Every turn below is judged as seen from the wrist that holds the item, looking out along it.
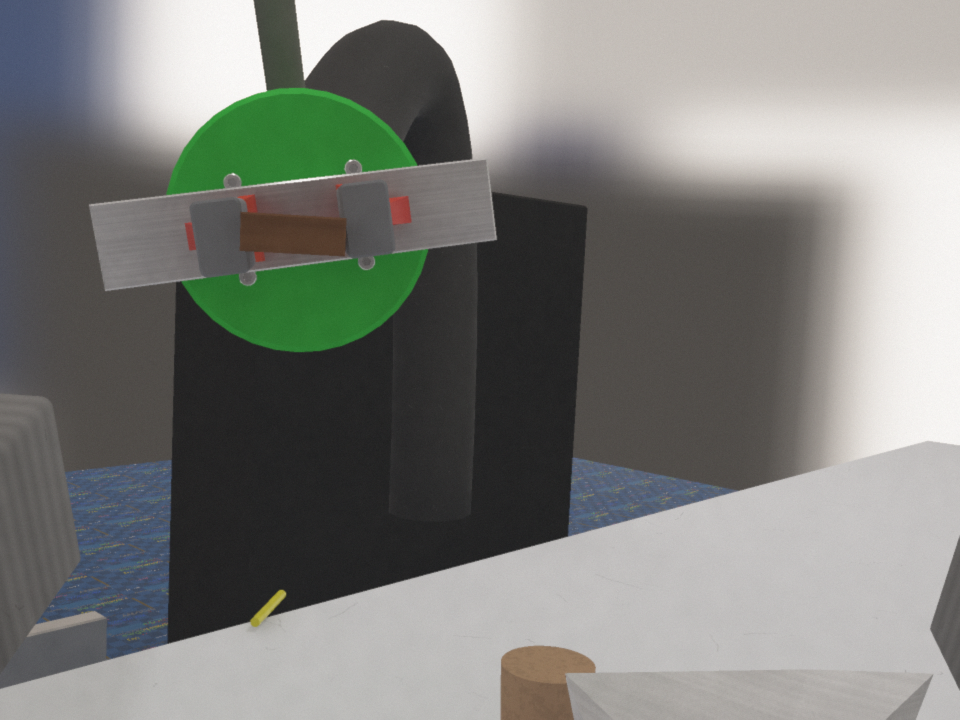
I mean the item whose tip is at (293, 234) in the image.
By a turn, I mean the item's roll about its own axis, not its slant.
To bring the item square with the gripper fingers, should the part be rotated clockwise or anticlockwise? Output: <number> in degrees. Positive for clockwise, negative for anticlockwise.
10
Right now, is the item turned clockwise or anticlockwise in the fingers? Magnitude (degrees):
10 degrees anticlockwise
